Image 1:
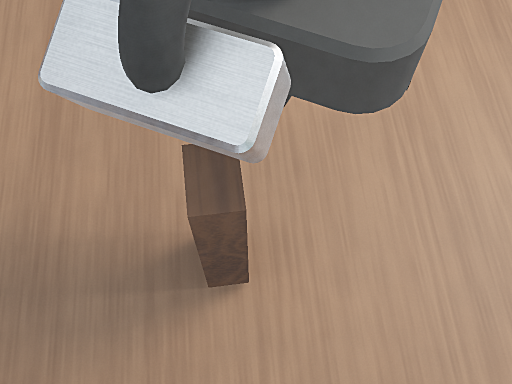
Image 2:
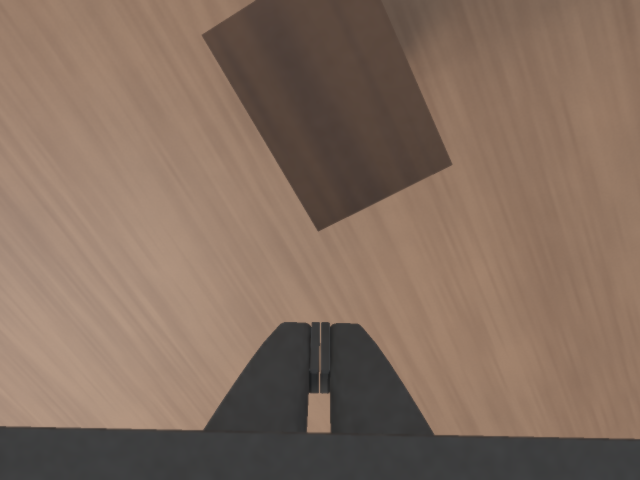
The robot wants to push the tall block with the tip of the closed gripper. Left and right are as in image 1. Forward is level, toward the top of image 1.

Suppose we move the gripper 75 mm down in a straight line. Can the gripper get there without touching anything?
No
